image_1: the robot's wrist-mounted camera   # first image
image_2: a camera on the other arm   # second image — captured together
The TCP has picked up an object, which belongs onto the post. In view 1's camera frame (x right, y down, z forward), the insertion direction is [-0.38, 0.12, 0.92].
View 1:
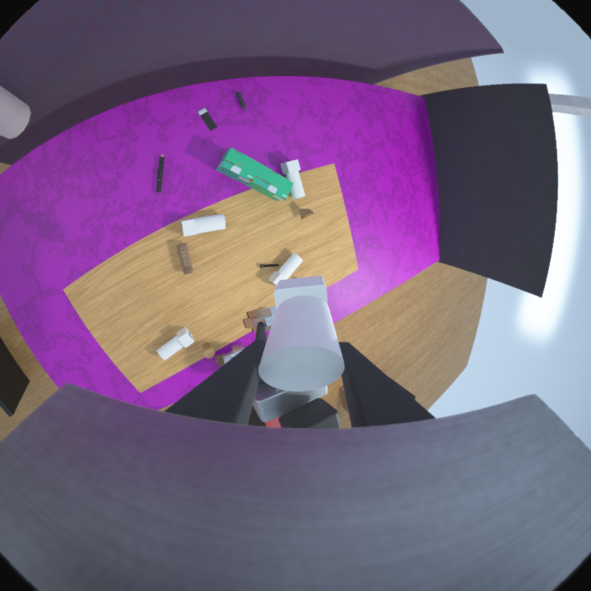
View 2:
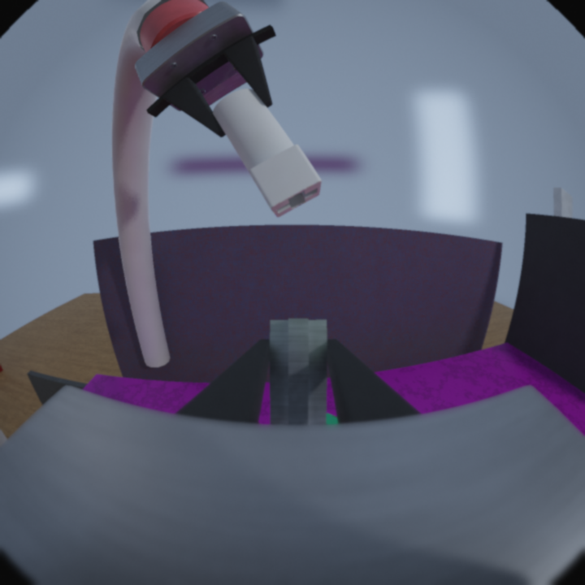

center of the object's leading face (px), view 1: (302, 299)
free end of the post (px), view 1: (277, 318)
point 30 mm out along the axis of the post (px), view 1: (288, 317)
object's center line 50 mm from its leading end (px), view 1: (302, 329)
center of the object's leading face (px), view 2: (297, 200)
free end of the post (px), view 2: (298, 320)
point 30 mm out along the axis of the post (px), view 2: (298, 255)
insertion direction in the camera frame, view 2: [0.00, 0.98, -0.19]
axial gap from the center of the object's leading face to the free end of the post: 67.4 mm
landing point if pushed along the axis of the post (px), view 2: (298, 322)
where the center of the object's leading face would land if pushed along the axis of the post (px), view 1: (273, 306)
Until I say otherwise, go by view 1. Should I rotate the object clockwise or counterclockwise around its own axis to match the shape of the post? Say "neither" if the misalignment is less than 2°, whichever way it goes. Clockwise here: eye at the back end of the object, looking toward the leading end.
counterclockwise
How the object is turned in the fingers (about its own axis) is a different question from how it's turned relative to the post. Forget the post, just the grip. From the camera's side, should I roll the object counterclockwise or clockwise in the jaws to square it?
clockwise
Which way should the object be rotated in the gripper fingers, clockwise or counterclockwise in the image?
Clockwise
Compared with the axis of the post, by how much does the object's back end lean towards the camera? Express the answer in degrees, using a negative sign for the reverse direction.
28
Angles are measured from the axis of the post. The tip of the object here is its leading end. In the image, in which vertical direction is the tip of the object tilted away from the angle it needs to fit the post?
Up
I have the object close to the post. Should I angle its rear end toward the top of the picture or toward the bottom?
Top
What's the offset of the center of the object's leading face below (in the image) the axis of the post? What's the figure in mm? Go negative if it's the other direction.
-11.5
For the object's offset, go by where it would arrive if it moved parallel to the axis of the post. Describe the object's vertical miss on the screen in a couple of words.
Too far up
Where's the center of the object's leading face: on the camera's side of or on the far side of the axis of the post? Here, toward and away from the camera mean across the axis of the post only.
camera's side
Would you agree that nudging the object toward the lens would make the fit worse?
Yes
